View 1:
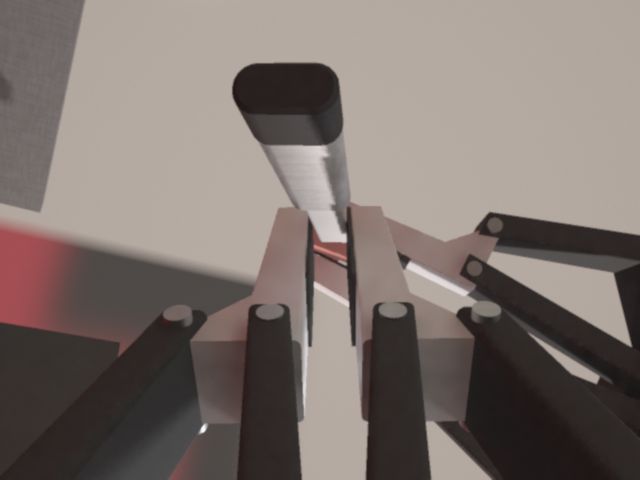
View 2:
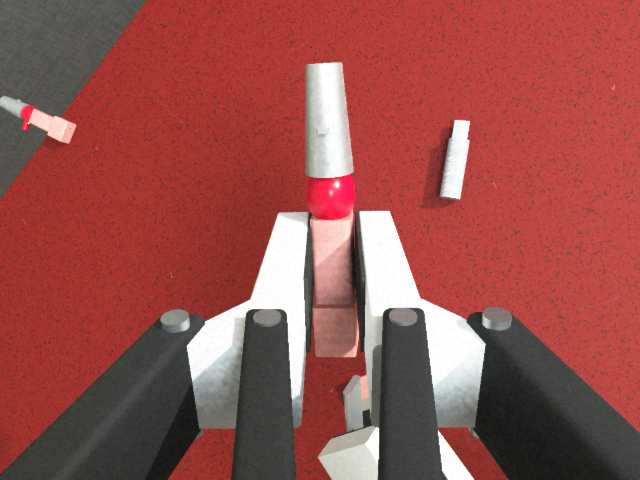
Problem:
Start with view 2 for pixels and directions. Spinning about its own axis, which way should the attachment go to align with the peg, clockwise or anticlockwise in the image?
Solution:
It should go clockwise.

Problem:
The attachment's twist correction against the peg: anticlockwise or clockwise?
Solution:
The twist correction is clockwise.

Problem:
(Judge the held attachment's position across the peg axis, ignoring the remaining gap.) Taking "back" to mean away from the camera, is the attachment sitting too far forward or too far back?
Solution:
too far back

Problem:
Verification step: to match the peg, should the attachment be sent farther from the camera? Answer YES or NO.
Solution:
NO

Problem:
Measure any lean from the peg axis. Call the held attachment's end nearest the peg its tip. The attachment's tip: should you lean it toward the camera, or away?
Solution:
away

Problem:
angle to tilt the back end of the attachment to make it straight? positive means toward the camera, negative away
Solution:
+9°

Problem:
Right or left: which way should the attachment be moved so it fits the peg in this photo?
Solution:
right

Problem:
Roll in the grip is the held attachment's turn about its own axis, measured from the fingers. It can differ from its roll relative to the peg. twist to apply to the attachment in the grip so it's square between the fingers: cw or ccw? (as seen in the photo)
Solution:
ccw
